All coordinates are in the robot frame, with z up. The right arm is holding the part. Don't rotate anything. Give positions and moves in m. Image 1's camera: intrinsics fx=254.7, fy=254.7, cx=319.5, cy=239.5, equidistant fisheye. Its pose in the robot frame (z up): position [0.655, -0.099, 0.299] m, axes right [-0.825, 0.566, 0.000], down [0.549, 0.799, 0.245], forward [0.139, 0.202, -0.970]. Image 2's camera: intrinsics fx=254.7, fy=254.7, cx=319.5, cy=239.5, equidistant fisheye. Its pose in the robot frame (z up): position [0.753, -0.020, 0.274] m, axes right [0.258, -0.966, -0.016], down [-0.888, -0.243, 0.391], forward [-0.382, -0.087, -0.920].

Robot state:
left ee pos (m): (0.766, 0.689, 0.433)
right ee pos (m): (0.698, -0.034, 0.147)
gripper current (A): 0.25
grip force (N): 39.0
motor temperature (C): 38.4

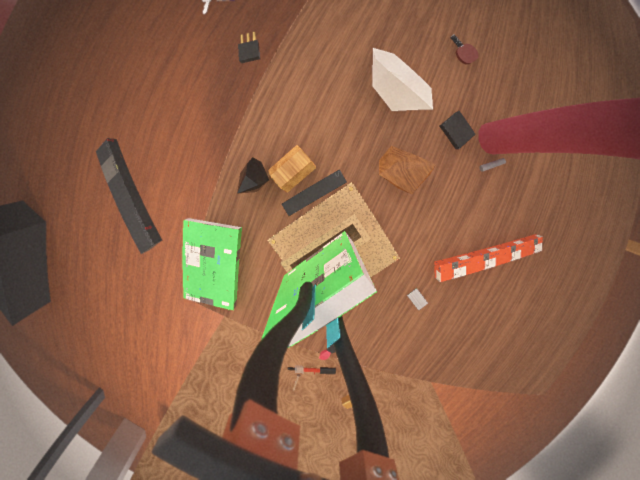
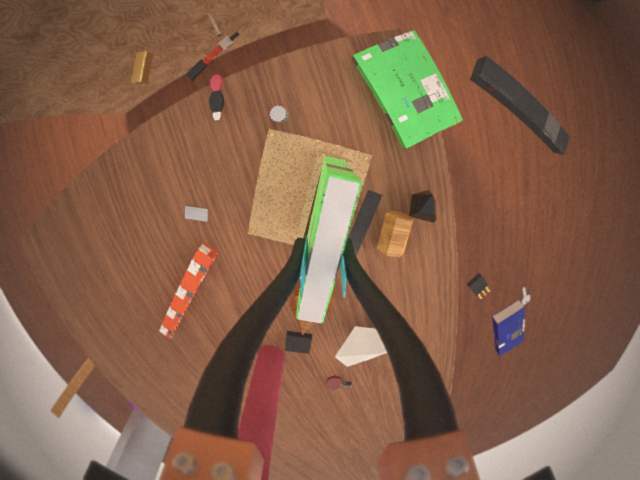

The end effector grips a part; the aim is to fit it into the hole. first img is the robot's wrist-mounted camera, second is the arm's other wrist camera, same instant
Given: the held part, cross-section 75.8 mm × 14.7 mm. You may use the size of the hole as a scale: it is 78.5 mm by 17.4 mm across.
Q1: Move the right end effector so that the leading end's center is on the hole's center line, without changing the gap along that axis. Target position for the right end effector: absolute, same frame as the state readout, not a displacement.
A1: (0.689, -0.034, 0.147)
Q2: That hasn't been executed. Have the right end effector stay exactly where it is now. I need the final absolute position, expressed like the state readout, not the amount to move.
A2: (0.698, -0.034, 0.147)
